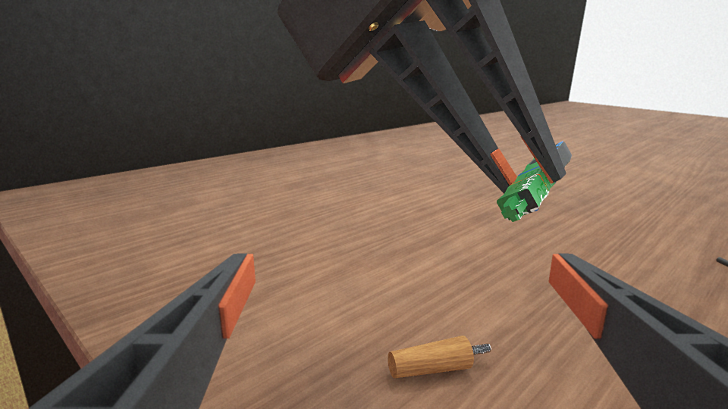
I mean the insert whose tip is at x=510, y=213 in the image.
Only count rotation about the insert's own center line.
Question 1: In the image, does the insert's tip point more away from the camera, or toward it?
Toward

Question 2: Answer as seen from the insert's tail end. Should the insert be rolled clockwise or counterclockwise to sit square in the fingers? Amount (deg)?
5° clockwise

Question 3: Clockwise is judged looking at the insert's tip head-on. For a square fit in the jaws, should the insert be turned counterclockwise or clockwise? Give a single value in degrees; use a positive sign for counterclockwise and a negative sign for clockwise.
5

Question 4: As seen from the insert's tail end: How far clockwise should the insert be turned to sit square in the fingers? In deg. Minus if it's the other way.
5
